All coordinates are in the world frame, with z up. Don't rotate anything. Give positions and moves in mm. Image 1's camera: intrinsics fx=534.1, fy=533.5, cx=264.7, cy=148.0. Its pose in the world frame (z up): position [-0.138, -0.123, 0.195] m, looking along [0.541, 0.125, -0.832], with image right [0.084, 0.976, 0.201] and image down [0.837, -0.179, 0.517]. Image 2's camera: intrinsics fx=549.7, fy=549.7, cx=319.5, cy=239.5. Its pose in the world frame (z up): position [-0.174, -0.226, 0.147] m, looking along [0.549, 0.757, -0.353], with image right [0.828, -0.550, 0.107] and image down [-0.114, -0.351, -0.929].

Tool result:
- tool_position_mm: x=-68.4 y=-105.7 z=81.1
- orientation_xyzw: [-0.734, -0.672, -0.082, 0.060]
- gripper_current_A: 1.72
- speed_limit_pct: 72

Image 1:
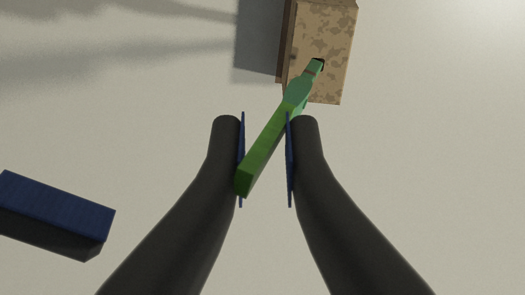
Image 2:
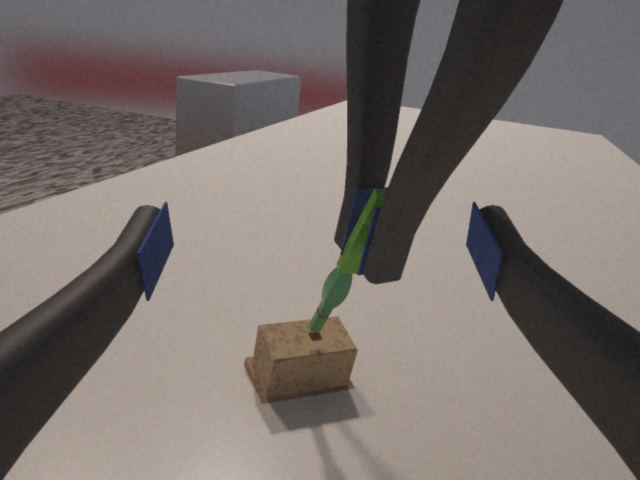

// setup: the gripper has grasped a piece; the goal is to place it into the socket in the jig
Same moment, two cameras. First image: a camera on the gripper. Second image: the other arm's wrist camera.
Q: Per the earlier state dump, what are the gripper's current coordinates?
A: x=-68.4 y=-105.7 z=81.1
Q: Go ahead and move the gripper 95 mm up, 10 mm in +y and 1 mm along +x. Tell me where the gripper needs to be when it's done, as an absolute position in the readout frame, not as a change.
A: x=-67.4 y=-95.7 z=176.1
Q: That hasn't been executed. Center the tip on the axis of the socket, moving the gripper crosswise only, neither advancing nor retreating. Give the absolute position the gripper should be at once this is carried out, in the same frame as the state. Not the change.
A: x=-66.4 y=-104.9 z=81.4
